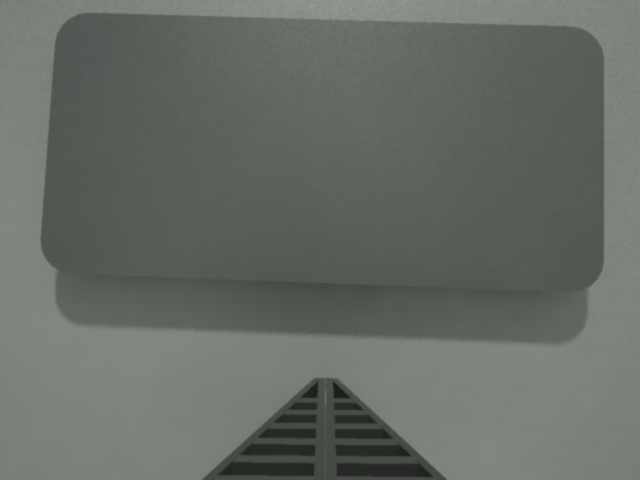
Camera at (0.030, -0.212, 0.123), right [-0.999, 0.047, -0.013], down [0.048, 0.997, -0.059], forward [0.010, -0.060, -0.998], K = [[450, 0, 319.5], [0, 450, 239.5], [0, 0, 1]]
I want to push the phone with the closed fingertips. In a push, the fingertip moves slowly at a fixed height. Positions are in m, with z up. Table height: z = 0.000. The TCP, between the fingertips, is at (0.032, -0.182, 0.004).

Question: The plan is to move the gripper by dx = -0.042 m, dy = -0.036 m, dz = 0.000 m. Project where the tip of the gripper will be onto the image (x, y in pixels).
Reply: (478, 239)

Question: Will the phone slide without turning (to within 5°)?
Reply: No
